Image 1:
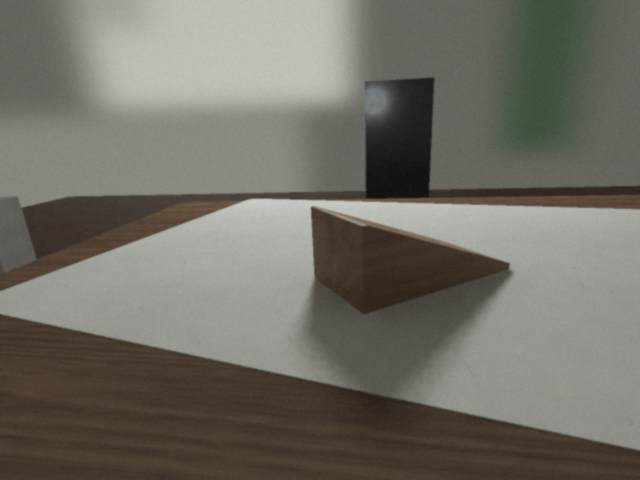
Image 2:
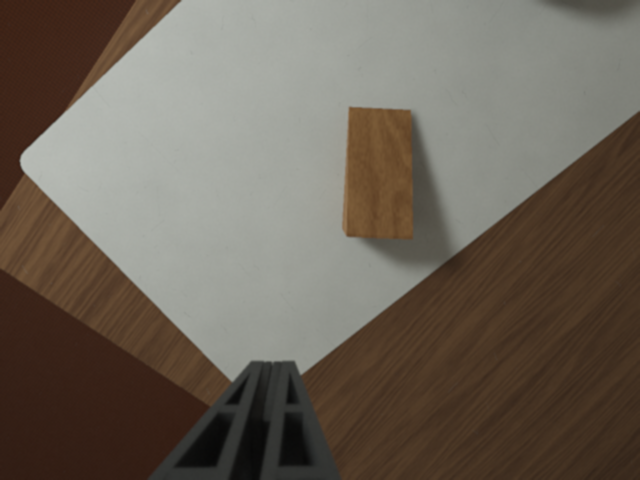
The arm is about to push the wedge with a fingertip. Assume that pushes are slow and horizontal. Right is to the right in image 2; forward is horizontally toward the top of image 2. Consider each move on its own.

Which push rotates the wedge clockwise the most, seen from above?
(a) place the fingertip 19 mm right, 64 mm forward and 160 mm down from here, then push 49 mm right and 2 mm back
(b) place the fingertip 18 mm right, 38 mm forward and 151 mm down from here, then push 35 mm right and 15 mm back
(a)

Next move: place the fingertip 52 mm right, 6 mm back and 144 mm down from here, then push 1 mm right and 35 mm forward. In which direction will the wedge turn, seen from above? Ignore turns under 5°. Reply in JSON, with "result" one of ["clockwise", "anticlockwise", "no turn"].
{"result": "no turn"}

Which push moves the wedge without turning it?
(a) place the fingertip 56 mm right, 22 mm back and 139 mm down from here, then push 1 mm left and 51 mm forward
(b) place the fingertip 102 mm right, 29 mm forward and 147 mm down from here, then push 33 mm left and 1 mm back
(a)

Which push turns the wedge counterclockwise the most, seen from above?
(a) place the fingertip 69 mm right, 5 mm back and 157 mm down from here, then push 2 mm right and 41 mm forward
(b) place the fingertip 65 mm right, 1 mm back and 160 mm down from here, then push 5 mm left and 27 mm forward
(a)

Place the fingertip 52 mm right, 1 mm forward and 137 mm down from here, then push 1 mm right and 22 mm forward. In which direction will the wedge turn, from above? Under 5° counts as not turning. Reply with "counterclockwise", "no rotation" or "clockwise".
no rotation
